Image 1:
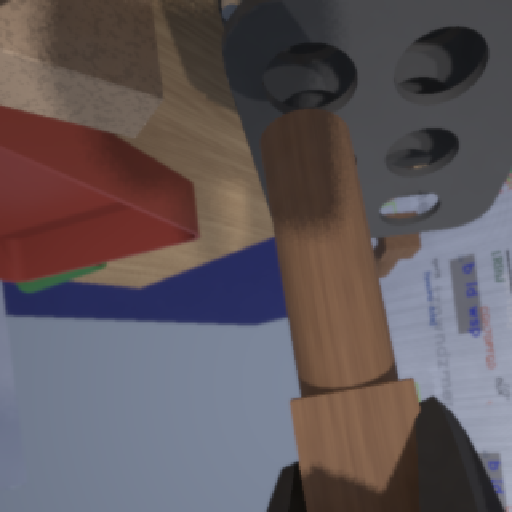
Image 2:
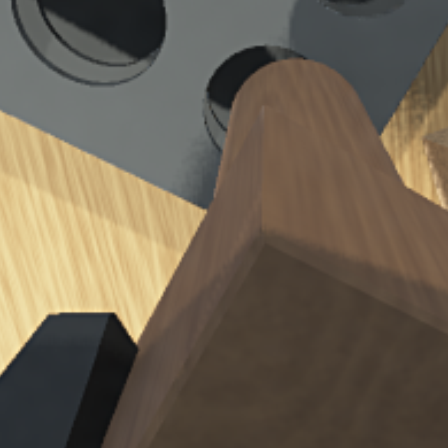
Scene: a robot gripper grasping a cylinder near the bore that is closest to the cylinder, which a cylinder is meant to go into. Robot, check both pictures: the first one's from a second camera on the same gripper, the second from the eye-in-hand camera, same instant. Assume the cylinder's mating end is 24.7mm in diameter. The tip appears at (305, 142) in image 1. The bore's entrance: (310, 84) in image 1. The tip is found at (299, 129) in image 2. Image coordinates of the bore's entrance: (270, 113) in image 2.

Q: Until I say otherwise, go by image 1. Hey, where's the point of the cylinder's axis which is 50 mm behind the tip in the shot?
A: (336, 316)
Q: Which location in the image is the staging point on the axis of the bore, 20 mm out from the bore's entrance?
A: (319, 149)
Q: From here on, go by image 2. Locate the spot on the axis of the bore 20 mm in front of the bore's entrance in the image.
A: (275, 142)
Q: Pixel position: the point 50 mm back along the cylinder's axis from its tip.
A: (313, 224)
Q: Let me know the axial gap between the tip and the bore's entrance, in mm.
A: 15.2 mm
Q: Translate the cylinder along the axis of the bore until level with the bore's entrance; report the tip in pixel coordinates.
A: (293, 109)
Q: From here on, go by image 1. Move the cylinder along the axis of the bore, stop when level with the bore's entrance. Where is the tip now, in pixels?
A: (299, 94)
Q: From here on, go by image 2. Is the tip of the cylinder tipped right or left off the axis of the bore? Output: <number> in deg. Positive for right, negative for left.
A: 2.0
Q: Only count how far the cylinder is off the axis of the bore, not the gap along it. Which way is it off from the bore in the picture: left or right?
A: Right
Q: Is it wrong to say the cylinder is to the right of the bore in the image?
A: No
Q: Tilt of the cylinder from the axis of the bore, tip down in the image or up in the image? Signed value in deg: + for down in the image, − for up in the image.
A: 1.9
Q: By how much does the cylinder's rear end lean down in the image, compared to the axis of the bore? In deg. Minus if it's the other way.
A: -1.9
